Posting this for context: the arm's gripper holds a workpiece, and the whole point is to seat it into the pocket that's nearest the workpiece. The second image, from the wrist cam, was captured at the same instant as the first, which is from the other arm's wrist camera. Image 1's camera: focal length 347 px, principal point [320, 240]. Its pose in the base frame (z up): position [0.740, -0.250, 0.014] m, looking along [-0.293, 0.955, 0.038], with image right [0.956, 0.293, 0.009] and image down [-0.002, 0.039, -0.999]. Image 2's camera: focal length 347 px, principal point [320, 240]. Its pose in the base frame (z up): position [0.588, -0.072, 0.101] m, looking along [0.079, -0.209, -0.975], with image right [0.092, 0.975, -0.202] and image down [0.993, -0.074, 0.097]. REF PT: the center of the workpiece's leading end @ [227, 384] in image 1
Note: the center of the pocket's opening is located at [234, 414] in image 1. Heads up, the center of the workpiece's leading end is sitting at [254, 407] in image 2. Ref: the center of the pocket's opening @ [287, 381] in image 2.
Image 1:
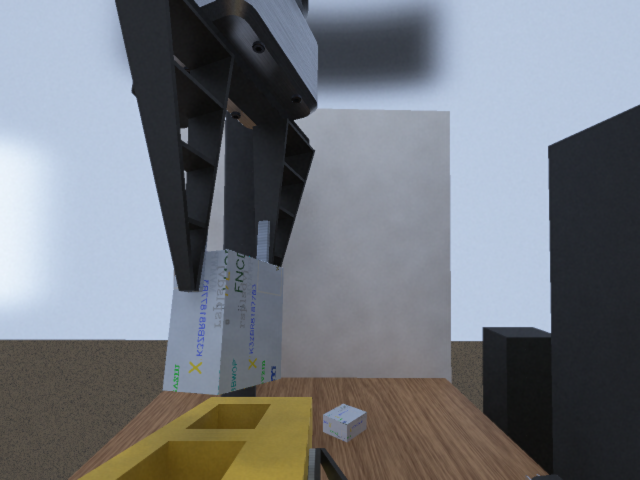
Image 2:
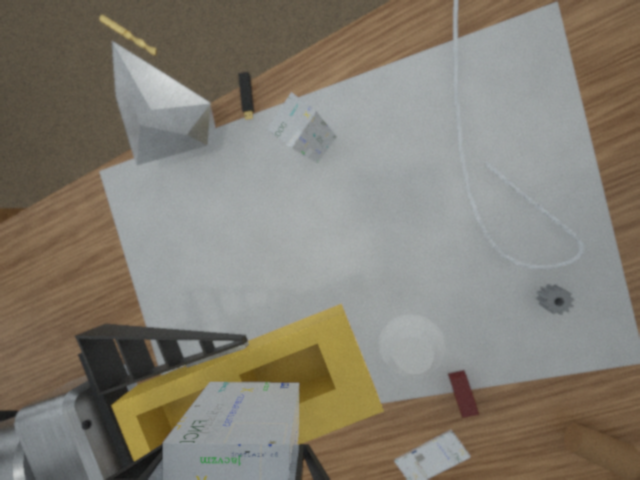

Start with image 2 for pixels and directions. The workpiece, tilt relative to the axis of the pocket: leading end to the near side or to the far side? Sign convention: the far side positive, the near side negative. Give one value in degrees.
0.0

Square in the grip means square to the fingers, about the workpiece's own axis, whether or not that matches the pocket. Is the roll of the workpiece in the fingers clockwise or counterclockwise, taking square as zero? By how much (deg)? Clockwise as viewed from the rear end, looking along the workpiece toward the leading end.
0.0°

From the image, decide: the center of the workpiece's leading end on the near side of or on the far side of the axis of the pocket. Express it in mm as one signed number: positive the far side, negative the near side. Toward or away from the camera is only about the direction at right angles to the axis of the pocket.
9.5

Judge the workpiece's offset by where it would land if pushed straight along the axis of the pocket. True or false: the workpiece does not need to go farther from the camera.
True

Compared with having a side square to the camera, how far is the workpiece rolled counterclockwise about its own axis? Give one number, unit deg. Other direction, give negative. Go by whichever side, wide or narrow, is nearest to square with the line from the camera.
21.2

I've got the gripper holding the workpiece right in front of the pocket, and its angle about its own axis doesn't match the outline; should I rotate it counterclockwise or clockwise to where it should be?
Rotate it 22.3° counterclockwise.
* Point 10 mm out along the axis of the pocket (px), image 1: [235, 387]
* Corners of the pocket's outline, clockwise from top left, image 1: [184, 429], [218, 404], [271, 404], [254, 429]
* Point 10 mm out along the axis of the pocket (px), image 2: [285, 391]
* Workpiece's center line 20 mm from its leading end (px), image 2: [244, 433]
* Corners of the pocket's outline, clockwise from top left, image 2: [238, 374], [317, 343], [336, 389], [257, 420]
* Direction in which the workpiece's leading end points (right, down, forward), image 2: [0.01, -0.01, 1.00]
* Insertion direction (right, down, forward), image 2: [0.01, -0.01, 1.00]
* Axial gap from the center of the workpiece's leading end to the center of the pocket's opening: 13.4 mm
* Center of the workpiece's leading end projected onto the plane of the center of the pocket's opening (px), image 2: [259, 393]
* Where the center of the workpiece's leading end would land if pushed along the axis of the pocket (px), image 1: [225, 424]

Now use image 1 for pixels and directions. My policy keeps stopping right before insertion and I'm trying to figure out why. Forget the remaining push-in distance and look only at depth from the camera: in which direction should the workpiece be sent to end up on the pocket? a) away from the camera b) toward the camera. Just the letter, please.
a
